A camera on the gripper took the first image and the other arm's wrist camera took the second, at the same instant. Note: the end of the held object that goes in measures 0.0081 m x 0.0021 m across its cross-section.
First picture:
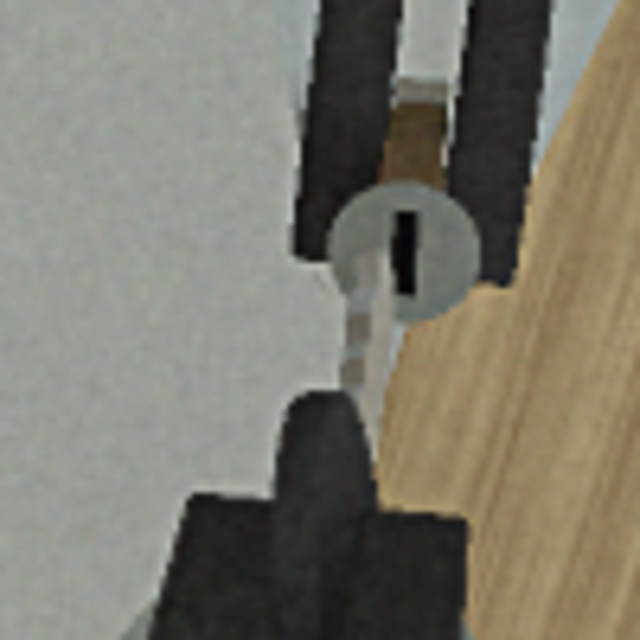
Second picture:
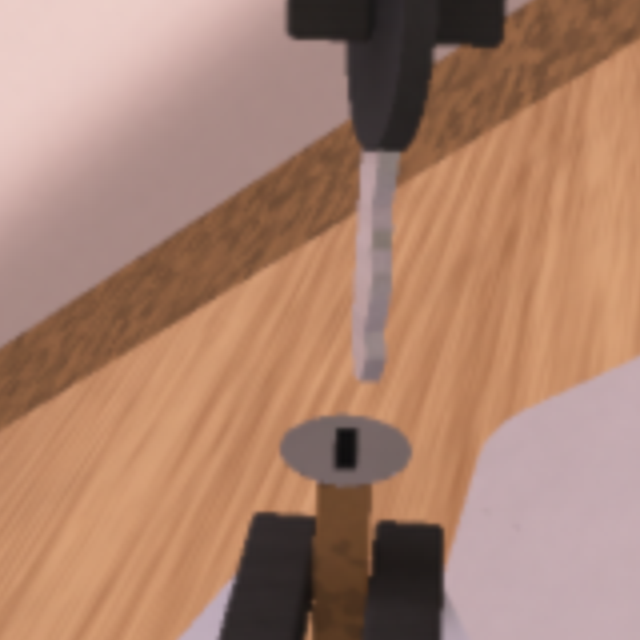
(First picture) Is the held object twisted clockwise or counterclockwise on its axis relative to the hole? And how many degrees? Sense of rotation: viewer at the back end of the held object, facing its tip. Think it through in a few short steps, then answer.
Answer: Across its tip, its midline runs from (366, 265) to (390, 263)
Matched to the hole, that would run from (366, 263) to (390, 265)
So it's rolled about 12° counterclockwise
=> counterclockwise, 12°
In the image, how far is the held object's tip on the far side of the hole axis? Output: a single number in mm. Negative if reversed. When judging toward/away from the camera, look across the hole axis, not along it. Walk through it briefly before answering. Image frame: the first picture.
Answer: The first picture: tip at (378, 264), hole at (404, 253)
The second picture: tip at (367, 378), hole at (346, 448)
Let g be the gap along the axis, d the offset away from the first picture's camera, and s the offset to the right in the first picture
s ≈ -2.1 mm
In the first picture it looks 1.3 mm out along the axis: 0.41 g + 0.91 d + 0.01 s = 1.3
In the second picture it looks 7.1 mm out along the axis: 0.85 g + 0.52 d + 0.04 s = 7.1
Solving: g = 10.4 mm, d = -3.3 mm
=> -3.3
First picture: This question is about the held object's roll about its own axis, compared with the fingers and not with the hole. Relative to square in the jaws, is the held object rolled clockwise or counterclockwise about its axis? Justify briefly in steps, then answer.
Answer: Across its tip, its midline runs from (366, 265) to (390, 263)
Square in the fingers, that would run from (366, 263) to (390, 265)
So it's rolled about 12° counterclockwise
=> counterclockwise
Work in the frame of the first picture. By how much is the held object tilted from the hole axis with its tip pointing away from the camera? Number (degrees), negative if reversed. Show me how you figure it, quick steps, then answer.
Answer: If it were straight, the held object would be seen about 25° from end-on
It's seen about 39° from end-on
Its back end leans 39 - 25 = 14° farther from the camera, so its tip points closer to the camera
=> -14
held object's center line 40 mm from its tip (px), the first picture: (325, 613)
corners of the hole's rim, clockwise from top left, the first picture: (393, 209), (420, 211), (414, 296), (388, 294)
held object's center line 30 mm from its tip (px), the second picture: (384, 82)
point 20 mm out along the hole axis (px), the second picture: (352, 278)
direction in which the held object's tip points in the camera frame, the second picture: [-0.06, 0.99, 0.14]
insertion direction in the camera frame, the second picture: [-0.04, 0.93, 0.37]
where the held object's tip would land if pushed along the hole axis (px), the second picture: (363, 467)
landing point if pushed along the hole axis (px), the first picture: (385, 217)
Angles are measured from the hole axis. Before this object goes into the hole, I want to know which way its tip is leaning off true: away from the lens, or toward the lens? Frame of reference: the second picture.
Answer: Toward the lens
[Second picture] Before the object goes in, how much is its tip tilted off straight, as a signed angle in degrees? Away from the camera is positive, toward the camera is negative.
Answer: -14°
